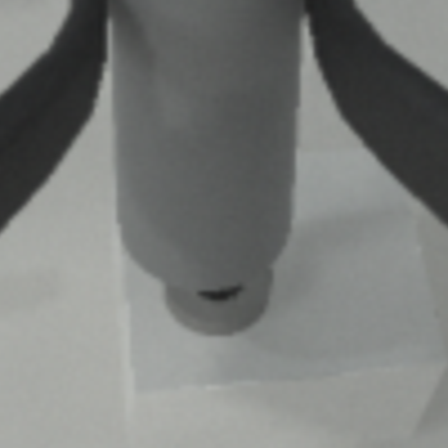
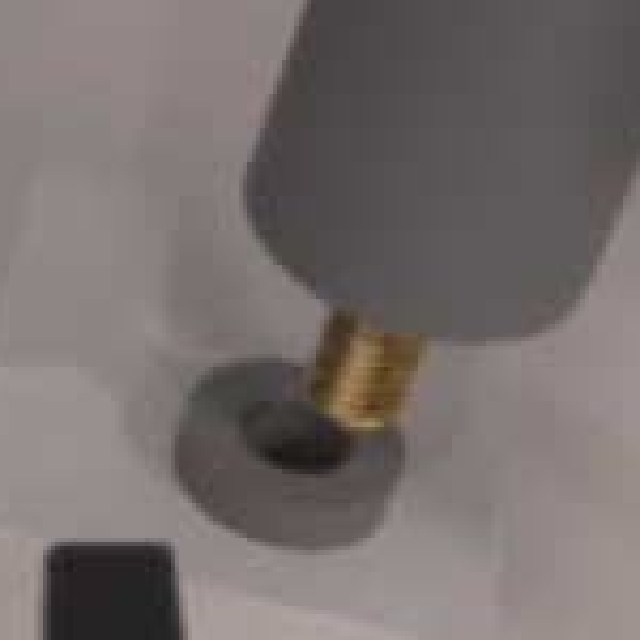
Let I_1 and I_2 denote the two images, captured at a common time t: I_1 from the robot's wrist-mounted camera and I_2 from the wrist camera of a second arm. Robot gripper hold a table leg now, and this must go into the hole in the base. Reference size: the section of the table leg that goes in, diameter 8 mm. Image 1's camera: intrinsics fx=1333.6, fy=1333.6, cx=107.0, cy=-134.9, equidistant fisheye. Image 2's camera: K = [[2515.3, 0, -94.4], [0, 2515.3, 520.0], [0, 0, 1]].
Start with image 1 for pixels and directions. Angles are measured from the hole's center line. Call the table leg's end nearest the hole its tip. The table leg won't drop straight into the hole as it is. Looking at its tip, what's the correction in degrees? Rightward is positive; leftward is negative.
-3°
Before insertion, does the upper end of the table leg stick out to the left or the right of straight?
left
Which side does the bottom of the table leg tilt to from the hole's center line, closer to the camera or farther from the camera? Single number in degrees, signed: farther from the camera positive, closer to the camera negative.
1
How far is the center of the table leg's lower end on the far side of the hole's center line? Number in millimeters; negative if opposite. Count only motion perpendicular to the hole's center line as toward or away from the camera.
-3.4
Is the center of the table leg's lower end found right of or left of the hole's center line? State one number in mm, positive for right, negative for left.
-2.4
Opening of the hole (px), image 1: (218, 275)
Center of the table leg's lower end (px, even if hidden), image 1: (204, 269)
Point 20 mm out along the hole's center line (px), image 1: (227, 212)
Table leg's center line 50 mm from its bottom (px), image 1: (205, 85)
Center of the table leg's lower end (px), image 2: (351, 394)
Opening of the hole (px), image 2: (296, 431)
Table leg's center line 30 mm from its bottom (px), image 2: (471, 83)
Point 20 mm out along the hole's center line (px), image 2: (364, 233)
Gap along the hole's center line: 7.3 mm
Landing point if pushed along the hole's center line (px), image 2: (326, 464)
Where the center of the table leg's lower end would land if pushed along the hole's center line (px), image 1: (201, 291)
